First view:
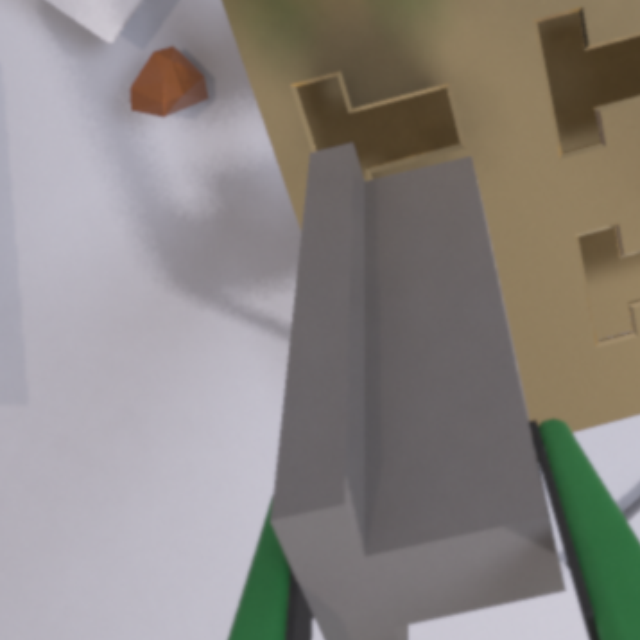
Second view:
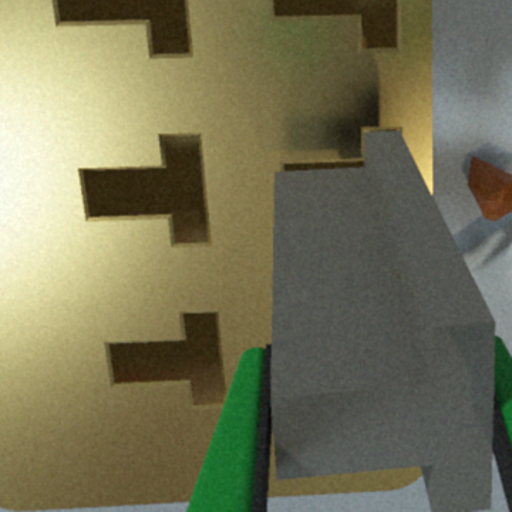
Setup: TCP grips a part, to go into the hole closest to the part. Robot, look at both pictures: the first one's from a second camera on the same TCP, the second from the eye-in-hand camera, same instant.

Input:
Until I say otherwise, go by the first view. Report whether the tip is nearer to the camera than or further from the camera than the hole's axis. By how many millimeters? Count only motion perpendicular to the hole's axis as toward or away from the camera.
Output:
7 mm further
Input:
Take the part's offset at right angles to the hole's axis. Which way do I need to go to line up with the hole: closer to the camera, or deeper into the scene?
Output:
Closer to the camera.
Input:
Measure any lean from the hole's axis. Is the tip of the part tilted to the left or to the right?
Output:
The tip is tilted to the right.
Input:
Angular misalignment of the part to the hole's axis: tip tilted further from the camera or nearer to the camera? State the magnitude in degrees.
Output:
2.6° nearer
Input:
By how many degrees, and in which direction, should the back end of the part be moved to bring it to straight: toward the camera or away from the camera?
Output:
2.6°, toward the camera
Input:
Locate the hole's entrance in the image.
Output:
(385,135)
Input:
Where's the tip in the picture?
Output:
(404,202)
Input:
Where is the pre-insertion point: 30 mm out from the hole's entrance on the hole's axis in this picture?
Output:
(395,187)
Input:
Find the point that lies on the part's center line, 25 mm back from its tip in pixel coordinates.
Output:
(409,261)
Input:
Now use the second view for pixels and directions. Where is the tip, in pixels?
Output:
(339,194)
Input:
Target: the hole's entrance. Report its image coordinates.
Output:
(342,186)
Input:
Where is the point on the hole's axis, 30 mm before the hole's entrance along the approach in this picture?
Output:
(343,228)
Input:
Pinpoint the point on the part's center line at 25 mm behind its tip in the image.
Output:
(346,229)
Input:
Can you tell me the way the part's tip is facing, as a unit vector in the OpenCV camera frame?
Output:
[-0.13, -0.31, 0.94]
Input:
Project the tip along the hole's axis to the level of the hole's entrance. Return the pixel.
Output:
(338,163)
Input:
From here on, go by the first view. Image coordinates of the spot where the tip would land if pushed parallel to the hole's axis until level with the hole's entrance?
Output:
(396,161)
